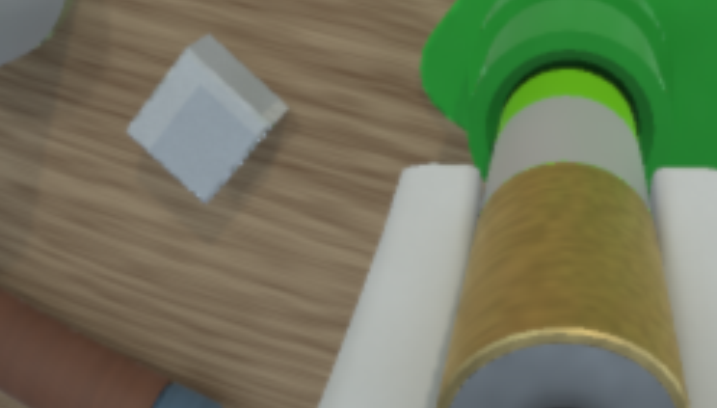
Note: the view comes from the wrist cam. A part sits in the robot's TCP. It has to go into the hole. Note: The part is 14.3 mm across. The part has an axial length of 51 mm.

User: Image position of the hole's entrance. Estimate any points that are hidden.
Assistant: (569, 131)
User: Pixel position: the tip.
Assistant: (567, 133)
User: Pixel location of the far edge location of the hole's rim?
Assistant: (568, 197)
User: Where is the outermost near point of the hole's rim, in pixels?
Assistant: (571, 62)
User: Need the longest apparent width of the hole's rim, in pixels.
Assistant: 142 px
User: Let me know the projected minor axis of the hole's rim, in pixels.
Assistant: 133 px
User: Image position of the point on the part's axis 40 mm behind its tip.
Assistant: (564, 342)
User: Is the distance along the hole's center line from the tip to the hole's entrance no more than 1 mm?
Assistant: Yes
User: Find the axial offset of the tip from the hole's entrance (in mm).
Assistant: 0.2 mm
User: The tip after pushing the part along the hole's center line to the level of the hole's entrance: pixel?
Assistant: (567, 133)
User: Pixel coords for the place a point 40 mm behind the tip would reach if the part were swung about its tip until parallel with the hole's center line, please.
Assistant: (561, 343)
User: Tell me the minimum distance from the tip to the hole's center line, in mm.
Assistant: 0.3 mm
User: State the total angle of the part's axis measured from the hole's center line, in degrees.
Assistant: 0°
